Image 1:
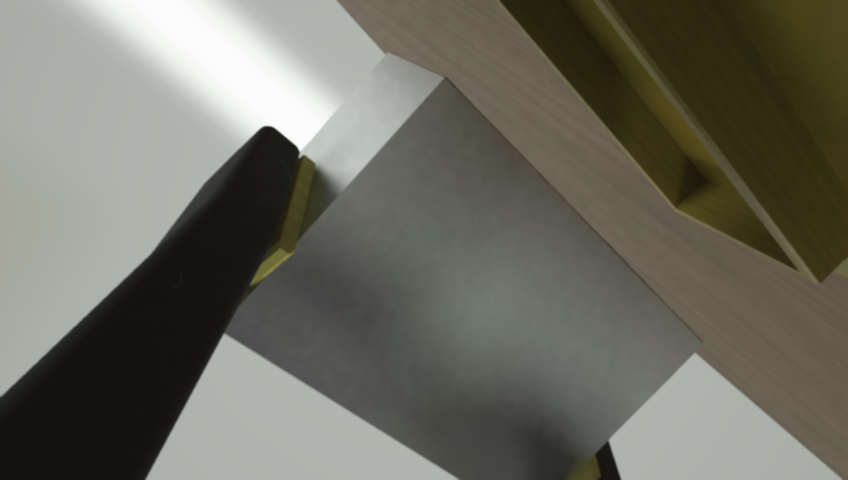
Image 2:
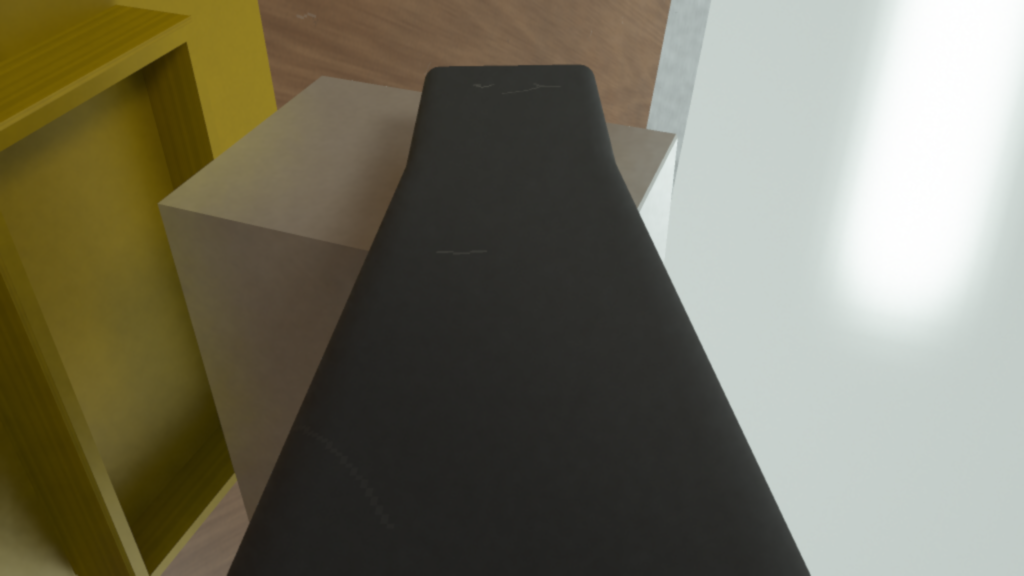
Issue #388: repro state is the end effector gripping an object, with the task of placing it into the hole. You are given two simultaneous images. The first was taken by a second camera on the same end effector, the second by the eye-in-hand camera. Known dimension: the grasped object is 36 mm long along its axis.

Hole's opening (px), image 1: (634, 117)
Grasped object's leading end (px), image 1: (548, 198)
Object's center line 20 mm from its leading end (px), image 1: (449, 304)
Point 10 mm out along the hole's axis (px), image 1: (582, 173)
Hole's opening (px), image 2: (166, 327)
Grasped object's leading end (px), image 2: (293, 358)
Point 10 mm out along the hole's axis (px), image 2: (244, 348)
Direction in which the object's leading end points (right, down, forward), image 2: [-0.93, -0.21, 0.29]
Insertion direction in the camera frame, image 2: [-0.93, -0.21, 0.29]
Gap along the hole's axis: 15 mm
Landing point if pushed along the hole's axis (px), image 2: (173, 326)
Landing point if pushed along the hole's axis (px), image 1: (627, 113)

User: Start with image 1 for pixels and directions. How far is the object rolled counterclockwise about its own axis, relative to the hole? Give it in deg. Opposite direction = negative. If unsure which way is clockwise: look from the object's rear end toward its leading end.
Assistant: 0.2

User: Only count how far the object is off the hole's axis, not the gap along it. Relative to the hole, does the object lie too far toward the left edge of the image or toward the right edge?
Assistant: It lies too far toward the left edge.

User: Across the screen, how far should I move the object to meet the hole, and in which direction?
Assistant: 1 mm to the right

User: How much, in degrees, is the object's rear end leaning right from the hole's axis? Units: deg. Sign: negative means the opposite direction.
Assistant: 0.0

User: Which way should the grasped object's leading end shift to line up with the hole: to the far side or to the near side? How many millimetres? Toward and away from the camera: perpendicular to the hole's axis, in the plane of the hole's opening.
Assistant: 0 mm

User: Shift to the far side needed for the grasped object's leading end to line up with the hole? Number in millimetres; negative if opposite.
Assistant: 0

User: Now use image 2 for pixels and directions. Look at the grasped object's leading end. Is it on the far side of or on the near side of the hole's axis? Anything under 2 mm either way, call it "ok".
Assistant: ok

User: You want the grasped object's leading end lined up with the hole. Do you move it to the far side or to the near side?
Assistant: Near side

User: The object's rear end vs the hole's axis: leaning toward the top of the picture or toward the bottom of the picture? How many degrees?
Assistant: 0.0 degrees
